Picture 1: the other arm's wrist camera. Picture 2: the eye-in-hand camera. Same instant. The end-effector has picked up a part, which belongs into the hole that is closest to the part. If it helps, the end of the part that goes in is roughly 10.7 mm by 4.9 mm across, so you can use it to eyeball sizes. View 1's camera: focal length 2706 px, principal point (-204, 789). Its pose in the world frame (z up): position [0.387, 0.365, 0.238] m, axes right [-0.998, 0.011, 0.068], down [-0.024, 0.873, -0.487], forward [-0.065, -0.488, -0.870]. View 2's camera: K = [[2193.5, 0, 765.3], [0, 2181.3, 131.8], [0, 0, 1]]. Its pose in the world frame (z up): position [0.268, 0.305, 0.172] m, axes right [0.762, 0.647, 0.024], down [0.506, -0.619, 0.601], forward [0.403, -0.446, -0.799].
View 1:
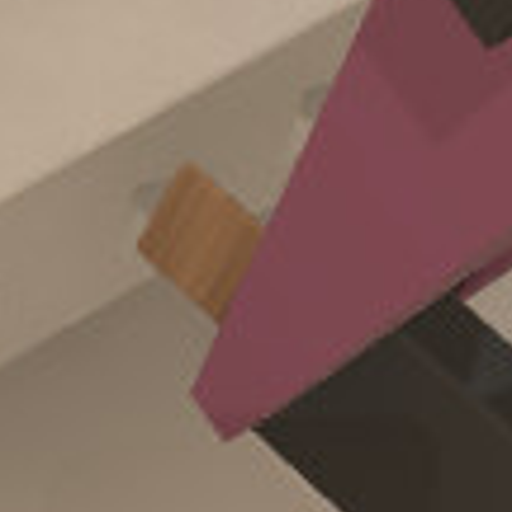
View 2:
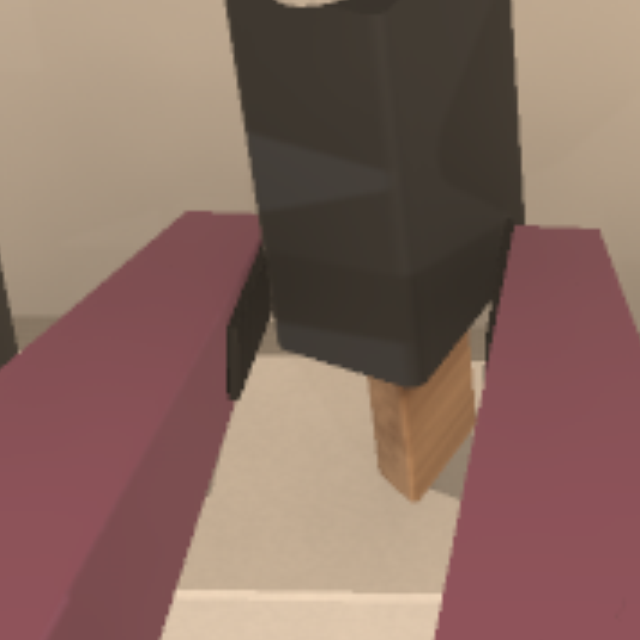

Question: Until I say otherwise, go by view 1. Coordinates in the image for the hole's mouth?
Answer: (145, 214)
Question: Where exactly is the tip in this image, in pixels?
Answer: (172, 201)
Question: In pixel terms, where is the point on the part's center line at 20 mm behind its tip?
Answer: (317, 331)
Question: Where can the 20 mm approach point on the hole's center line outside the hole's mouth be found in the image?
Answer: (283, 347)
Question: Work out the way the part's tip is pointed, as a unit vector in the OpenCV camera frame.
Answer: [-0.64, -0.69, 0.33]
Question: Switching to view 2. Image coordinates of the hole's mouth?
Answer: (455, 455)
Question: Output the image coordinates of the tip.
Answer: (422, 456)
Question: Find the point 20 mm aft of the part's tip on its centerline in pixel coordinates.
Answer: (403, 275)
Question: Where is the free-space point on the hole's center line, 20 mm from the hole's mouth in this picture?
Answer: (448, 277)
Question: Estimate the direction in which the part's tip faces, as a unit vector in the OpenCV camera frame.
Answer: [-0.02, 0.80, 0.59]
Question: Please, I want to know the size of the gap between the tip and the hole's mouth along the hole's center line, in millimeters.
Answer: 0.8
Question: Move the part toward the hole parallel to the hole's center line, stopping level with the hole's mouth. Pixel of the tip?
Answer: (423, 462)
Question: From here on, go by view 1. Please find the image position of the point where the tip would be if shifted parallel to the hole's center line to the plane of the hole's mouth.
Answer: (166, 196)
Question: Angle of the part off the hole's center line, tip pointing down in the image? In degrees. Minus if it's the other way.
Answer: 2
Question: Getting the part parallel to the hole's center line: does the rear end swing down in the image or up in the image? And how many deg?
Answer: 2° down
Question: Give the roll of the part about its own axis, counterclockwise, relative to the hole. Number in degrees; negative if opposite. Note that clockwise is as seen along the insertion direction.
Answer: -24
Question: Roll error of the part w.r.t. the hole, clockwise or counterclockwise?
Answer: Clockwise
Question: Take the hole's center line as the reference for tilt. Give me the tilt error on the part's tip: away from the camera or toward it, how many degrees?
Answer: Toward the camera, 2°
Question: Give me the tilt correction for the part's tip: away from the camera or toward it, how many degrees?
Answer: Away from the camera, 2°
